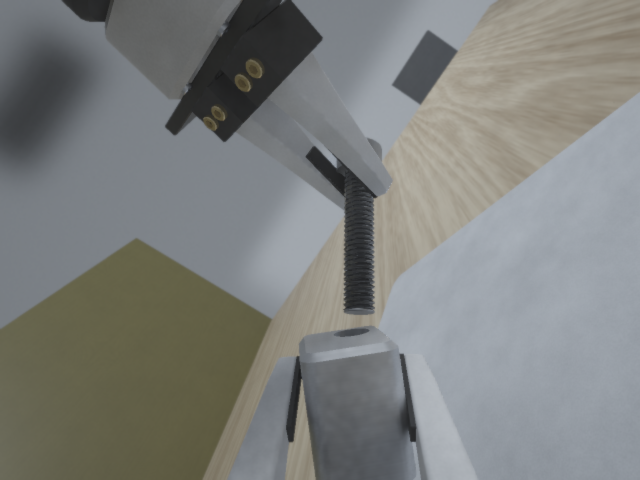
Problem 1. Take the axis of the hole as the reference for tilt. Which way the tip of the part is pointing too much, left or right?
It points too much to the left.
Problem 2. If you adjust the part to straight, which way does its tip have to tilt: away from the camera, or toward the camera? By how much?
Away from the camera, 16 degrees
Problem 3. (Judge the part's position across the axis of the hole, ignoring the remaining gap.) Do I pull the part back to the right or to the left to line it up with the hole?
left
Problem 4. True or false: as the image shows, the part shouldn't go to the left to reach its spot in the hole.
False
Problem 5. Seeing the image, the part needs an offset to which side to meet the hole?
The left
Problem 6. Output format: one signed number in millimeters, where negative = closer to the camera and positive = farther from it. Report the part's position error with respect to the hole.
3
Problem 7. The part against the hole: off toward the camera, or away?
away
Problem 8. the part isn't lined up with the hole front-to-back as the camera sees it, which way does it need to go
forward, toward the camera
